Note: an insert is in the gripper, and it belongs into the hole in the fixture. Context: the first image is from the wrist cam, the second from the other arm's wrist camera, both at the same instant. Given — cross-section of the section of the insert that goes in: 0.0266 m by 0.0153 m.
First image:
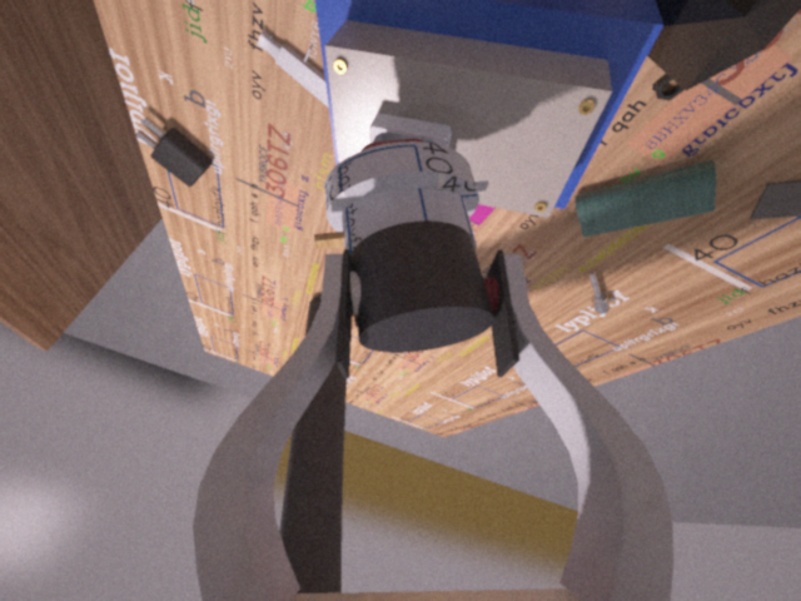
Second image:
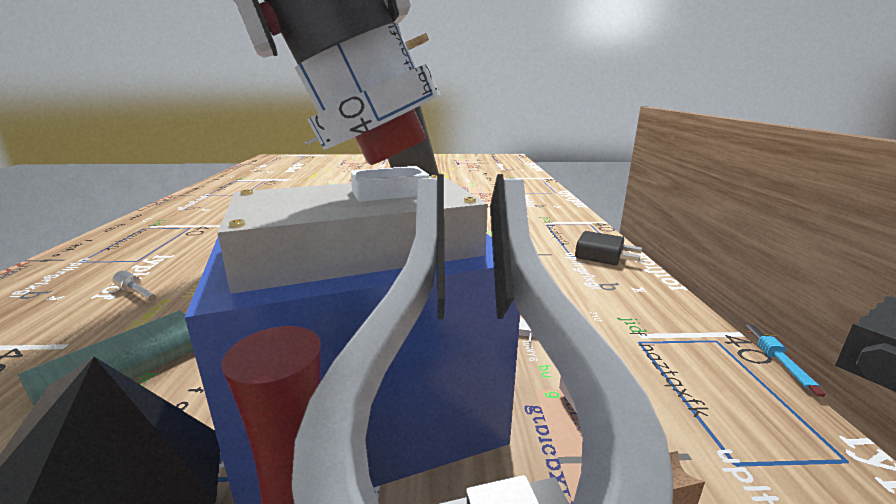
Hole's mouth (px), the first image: [406, 155]
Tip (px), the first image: [394, 156]
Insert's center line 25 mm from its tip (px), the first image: [403, 209]
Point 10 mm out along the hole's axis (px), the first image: [400, 170]
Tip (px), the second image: [397, 151]
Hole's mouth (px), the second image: [389, 172]
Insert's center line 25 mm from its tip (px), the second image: [369, 92]
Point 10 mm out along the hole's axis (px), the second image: [388, 149]
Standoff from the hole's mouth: 9.8 mm
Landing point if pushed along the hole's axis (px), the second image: [398, 174]
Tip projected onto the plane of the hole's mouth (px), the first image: [400, 141]

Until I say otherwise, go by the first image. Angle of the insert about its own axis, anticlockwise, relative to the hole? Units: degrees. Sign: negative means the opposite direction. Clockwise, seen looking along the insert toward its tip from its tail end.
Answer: 0

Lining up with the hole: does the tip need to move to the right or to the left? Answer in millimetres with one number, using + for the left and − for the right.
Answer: -4.2

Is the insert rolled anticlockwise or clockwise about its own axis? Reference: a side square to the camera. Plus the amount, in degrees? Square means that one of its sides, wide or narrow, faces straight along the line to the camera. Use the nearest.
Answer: 9° clockwise

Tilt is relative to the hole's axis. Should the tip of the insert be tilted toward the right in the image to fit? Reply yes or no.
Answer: yes

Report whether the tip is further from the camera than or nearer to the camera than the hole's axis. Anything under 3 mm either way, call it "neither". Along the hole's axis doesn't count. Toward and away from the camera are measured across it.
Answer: Nearer

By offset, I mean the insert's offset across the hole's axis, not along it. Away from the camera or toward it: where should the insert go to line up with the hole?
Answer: Away from it
